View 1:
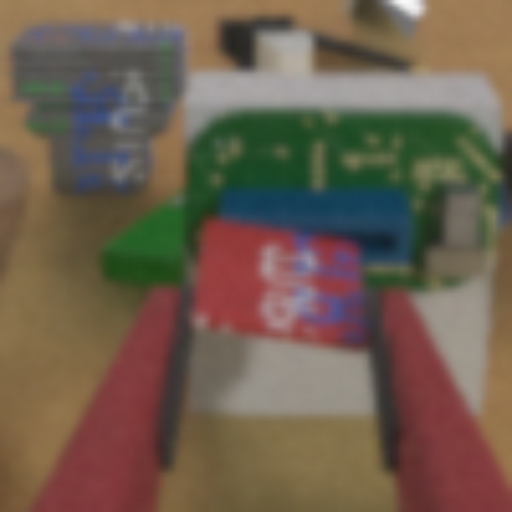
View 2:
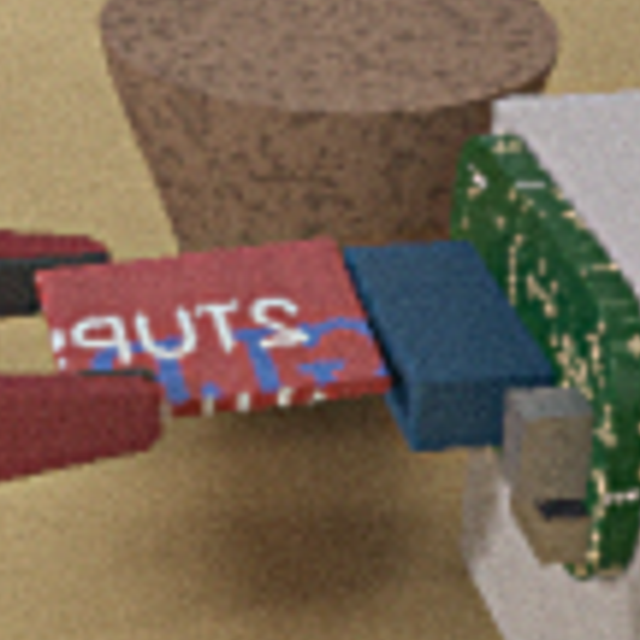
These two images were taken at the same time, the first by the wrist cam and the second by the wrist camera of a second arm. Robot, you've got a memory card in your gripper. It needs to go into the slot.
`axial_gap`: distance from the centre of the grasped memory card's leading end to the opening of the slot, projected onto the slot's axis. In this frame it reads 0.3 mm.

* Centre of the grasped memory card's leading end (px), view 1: (280, 236)
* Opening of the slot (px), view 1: (315, 243)
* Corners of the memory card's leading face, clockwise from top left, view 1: (205, 218), (356, 243), (353, 255), (203, 230)
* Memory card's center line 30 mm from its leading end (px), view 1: (279, 327)
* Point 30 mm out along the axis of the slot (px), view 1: (320, 323)
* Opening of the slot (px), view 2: (375, 346)
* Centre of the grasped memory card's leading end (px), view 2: (359, 311)
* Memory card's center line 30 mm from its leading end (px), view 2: (72, 346)
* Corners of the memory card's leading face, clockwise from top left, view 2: (333, 237), (389, 375), (388, 391), (332, 252)
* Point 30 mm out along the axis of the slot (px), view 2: (83, 367)
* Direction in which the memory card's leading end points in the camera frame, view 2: [0.98, -0.11, 0.18]
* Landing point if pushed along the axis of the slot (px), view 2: (362, 311)
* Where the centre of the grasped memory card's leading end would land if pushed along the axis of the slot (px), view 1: (280, 236)

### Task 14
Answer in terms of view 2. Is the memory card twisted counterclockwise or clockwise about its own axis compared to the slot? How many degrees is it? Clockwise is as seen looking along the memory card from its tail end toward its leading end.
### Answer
Clockwise, 10 degrees

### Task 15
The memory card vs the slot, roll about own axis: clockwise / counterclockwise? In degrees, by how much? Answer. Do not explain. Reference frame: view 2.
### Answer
Clockwise, 10 degrees

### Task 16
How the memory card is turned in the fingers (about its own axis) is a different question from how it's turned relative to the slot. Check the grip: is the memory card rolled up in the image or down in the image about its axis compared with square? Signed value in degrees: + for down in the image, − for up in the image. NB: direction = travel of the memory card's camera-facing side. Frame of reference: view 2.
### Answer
+10

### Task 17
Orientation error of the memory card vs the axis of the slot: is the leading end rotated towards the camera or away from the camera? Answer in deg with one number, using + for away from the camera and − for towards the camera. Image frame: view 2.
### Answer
-1

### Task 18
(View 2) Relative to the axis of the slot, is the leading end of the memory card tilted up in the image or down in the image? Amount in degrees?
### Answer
Up, 3 degrees

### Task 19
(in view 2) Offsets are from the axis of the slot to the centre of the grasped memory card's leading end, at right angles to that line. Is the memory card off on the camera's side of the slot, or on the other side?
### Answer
the other side

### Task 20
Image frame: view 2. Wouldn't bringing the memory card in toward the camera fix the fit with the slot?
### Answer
Yes

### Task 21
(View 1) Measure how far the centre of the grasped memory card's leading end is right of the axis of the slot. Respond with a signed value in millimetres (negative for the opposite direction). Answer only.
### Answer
-5.5

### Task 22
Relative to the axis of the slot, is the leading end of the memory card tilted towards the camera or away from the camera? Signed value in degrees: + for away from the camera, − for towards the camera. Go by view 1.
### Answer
-3

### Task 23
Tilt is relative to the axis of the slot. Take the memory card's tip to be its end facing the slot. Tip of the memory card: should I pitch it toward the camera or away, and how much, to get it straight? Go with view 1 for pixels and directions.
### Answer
Away, 3°
